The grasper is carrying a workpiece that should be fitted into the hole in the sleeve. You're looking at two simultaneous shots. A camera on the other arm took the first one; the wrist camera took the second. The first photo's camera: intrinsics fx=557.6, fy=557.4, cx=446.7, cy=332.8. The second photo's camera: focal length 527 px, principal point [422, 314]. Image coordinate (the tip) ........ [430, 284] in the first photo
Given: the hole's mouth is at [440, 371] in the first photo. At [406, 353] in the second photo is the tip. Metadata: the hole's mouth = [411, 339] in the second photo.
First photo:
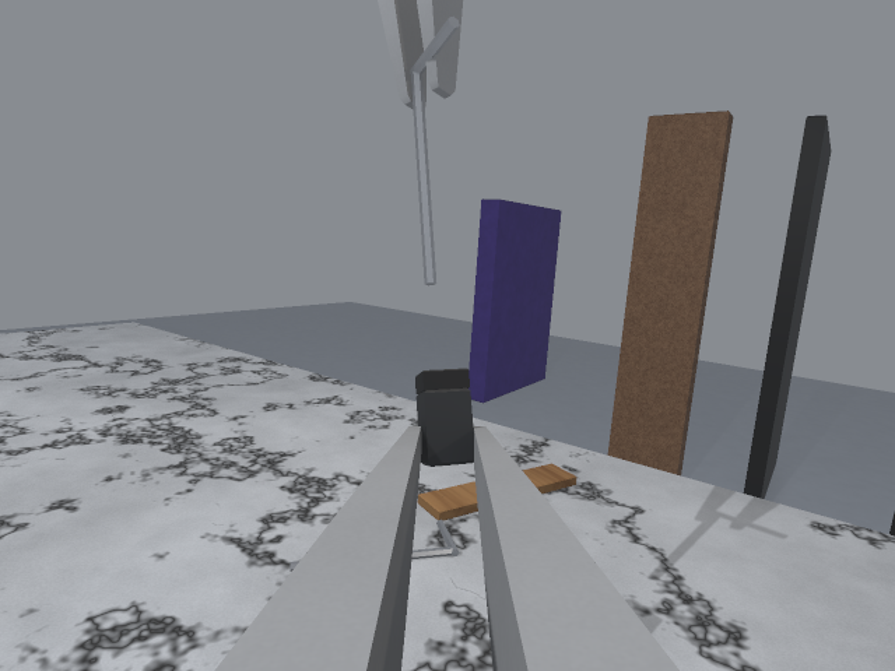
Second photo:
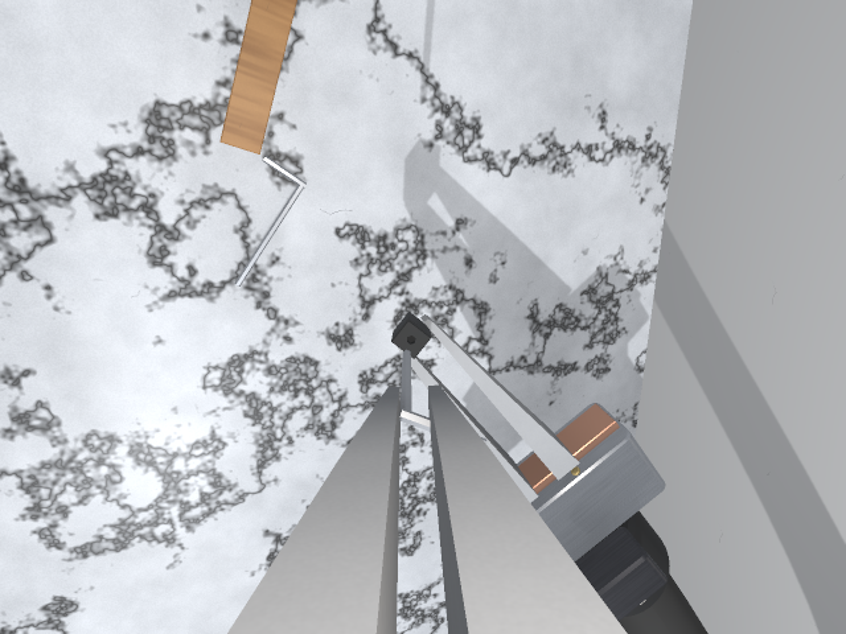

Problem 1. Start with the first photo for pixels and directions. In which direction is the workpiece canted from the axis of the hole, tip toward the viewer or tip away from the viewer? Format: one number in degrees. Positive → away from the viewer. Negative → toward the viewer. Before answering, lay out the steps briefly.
Tip at [430, 284]
50 mm back along its center line: [419, 116]
If it were straight, that would be at [419, 118]
The difference has a component of 1.8 px toward the viewer
At about 1.91 px/mm, that's 1.8 / 1.91 = 0.9 mm
Its rear end leans asin(0.9 / 50) = 1° that way, so its tip points away from the viewer
Final answer: 1

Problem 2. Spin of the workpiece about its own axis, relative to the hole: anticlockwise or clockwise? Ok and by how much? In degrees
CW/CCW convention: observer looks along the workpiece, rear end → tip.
Can't tell exactly from this view: somewhere between 11 deg anticlockwise and 51 deg anticlockwise. A closer look or another angle would help.
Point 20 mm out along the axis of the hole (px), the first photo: [435, 299]
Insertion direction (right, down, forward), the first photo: [0.07, 0.98, -0.17]
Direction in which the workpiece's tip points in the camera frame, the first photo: [0.07, 0.99, -0.15]
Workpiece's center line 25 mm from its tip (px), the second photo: [406, 372]
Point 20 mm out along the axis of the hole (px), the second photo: [410, 351]
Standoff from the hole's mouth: 24.5 mm
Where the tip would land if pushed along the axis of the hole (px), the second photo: [407, 339]
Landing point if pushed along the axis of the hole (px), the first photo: [436, 372]
